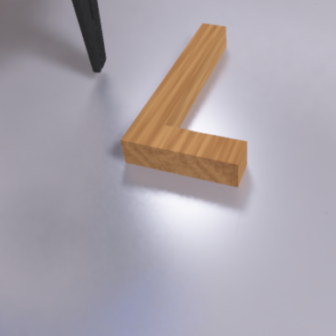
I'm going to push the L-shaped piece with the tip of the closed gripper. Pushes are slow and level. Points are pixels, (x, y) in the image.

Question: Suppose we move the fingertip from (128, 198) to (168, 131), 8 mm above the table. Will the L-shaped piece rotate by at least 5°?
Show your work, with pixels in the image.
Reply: In the image, it goes mostly up.
The center of mass is at (186, 102).
The push's line passes through the center of mass.
Pushing up, through the center of mass, slides it with almost no turn.
Answer: No
